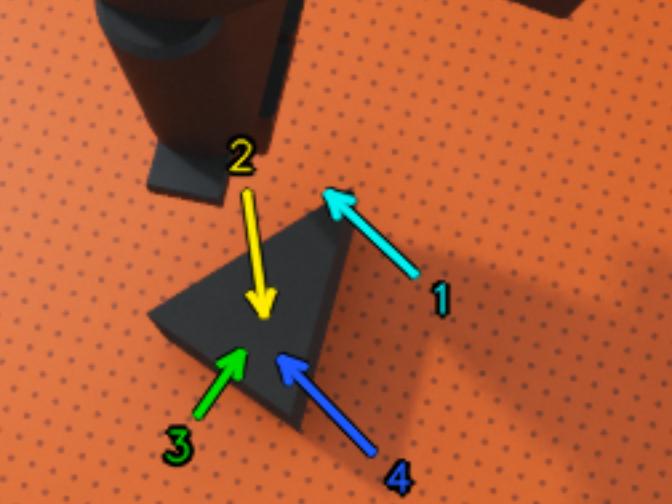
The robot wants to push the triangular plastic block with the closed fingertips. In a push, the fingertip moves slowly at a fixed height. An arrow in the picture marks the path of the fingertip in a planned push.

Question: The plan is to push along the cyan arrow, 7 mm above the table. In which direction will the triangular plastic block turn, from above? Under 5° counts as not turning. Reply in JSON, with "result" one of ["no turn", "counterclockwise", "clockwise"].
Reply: {"result": "counterclockwise"}
